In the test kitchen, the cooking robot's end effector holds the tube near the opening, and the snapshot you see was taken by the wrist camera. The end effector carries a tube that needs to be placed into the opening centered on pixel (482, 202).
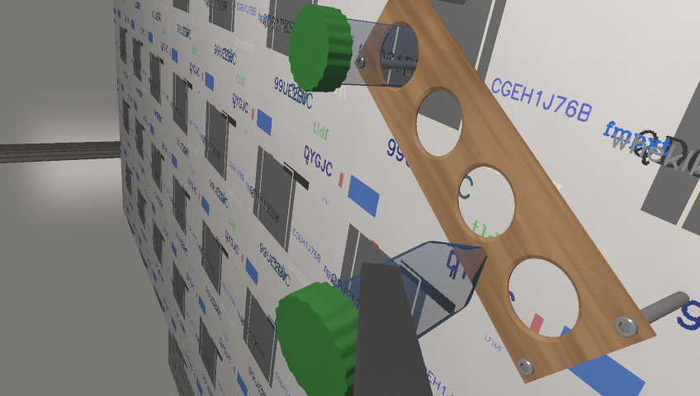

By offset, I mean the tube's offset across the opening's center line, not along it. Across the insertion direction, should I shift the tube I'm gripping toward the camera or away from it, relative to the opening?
I should shift it toward the camera.
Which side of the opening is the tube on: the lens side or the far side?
the far side
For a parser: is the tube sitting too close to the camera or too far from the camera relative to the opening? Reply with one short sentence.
It is too far from the camera.
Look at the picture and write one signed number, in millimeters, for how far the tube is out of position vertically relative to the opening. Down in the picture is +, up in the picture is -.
+20.4 mm
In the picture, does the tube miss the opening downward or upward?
It misses downward in the picture.
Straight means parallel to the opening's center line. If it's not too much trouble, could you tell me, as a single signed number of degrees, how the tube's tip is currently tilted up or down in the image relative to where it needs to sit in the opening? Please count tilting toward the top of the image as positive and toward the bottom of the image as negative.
+10°
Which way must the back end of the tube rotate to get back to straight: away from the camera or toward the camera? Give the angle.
Away from the camera, 4°
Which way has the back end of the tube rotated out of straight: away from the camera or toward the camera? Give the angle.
Toward the camera, 4°
